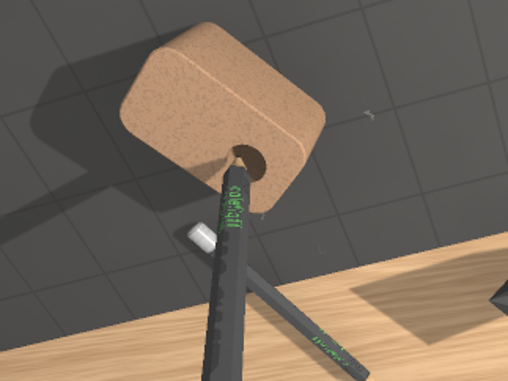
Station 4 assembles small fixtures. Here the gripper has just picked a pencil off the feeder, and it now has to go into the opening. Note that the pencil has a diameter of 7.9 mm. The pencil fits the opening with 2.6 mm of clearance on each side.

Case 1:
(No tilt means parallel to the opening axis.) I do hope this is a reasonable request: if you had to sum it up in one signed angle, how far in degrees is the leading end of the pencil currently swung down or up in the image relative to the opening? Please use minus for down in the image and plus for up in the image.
+7°
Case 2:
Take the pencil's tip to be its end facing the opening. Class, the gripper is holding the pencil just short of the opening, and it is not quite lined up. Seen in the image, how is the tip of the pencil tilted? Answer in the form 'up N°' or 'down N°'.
up 7°
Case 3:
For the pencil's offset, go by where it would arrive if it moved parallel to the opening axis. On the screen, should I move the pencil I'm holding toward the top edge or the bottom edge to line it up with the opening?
bottom
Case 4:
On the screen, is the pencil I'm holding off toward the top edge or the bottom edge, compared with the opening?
top
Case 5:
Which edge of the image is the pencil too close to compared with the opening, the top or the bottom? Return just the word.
top
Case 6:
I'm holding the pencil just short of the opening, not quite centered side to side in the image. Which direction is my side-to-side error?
Leftward.
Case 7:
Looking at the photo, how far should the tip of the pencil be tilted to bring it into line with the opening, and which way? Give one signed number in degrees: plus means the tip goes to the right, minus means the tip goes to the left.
13°
